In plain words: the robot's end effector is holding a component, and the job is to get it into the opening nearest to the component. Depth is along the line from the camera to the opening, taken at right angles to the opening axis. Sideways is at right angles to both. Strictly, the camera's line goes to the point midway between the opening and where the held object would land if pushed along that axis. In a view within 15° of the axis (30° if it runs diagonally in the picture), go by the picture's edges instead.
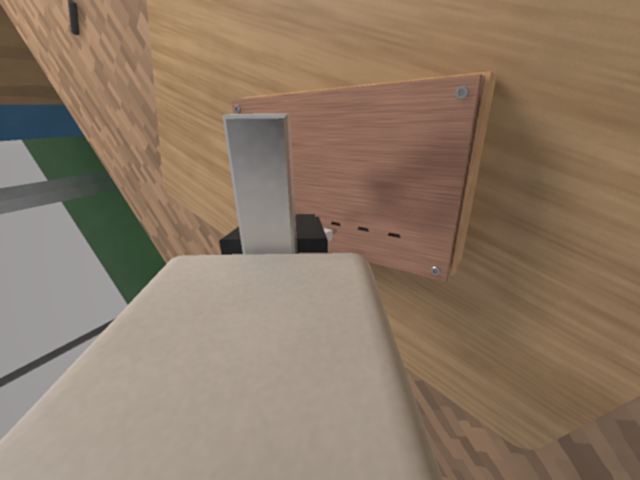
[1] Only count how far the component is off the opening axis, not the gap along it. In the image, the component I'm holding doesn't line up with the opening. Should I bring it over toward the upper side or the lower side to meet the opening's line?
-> upper
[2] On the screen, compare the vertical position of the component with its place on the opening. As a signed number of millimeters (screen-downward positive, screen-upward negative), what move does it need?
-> -1.8 mm
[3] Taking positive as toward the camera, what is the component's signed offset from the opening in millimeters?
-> +2.5 mm
